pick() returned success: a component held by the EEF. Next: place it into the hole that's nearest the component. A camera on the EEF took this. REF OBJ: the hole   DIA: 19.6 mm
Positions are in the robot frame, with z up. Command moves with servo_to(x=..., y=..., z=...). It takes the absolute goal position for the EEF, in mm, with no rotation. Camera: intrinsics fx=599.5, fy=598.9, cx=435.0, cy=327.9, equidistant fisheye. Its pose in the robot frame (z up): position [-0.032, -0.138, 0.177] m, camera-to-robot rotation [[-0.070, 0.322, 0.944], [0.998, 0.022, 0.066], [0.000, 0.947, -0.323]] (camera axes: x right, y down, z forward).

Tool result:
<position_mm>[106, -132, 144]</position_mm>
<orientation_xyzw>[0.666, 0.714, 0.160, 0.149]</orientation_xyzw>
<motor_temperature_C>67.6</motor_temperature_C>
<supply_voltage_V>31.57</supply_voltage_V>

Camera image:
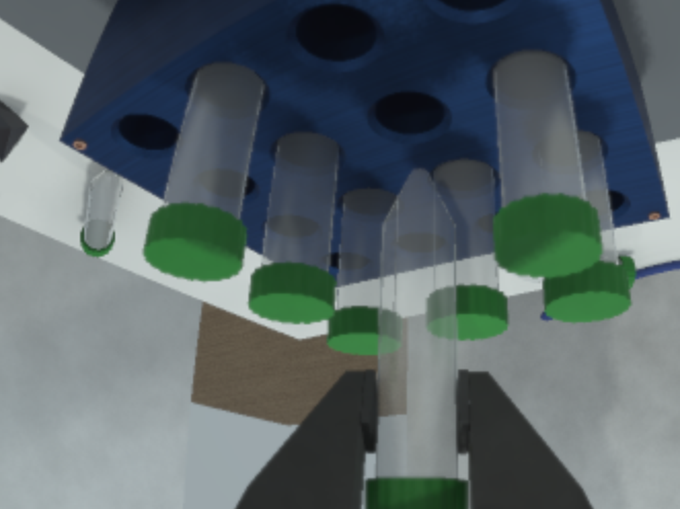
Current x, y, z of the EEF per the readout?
[106, -132, 144]

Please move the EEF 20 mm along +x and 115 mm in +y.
servo_to(x=126, y=-17, z=144)

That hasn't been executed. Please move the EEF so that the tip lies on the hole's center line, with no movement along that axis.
servo_to(x=99, y=-135, z=144)
